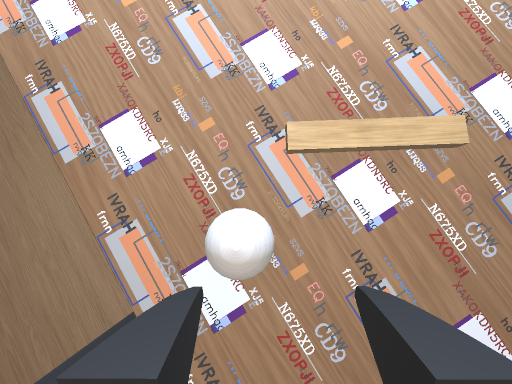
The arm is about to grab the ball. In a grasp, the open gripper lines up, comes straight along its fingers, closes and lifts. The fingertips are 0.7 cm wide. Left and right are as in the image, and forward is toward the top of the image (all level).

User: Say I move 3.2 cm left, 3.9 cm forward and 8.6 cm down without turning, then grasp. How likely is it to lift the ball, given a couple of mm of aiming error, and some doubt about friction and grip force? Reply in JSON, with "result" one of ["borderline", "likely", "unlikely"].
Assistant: {"result": "unlikely"}

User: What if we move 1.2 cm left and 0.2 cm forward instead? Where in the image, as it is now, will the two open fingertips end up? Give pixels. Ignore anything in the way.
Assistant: (179, 286) and (331, 286)

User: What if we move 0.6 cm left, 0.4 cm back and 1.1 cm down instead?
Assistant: (197, 291) and (336, 290)

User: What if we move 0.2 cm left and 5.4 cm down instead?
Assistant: (218, 268) and (322, 268)

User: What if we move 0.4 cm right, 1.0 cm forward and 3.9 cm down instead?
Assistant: (222, 258) and (335, 257)
